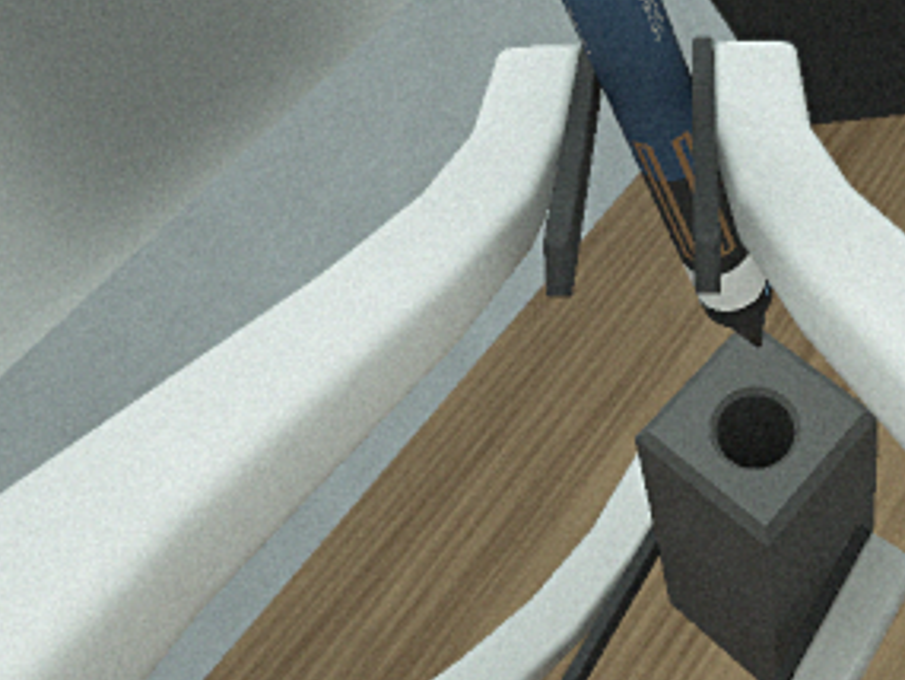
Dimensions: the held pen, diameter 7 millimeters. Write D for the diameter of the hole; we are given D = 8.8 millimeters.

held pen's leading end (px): [758, 344]
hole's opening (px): [755, 428]
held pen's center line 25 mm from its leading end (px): [701, 211]
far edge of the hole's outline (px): [752, 392]
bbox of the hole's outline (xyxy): [715, 392, 794, 466]
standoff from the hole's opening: 0.0202 m
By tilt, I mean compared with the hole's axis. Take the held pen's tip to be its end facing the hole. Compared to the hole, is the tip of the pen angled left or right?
Right.
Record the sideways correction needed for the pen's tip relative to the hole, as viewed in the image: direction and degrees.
Left, 10°
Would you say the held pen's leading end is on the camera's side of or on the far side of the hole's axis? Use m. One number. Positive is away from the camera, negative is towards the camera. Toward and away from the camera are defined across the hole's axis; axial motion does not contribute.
-0.0008
